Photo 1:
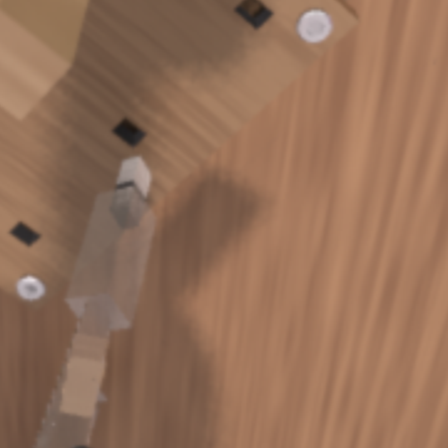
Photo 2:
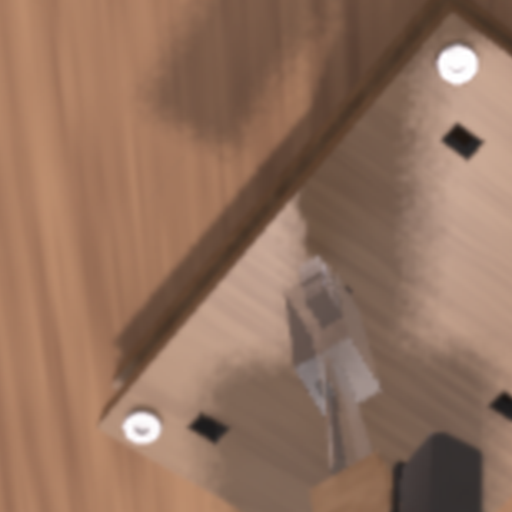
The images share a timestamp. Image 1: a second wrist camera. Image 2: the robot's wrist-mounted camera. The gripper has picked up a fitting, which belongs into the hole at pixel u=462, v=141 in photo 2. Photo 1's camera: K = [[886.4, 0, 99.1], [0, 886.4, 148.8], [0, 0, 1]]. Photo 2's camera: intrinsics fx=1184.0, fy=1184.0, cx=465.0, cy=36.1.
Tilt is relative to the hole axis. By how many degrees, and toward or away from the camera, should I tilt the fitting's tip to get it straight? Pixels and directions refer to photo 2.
9 degrees, toward the camera.
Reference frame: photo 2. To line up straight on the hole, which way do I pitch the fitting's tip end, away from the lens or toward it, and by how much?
Toward the lens, 9°
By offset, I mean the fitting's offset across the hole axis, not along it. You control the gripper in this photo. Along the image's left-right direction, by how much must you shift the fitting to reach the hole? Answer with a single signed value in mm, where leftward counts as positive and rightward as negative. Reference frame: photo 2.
-23.3 mm
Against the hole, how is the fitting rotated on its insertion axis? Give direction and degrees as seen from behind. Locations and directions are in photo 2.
Clockwise 24°
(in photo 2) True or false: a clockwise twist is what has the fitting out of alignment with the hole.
True
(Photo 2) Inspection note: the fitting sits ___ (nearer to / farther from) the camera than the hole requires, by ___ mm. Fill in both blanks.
Farther from, 19.9 mm
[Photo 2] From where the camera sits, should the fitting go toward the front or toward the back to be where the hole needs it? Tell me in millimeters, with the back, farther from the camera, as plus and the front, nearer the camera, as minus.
-19.9 mm
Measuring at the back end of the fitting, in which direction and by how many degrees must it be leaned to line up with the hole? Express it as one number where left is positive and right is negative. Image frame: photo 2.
+7°
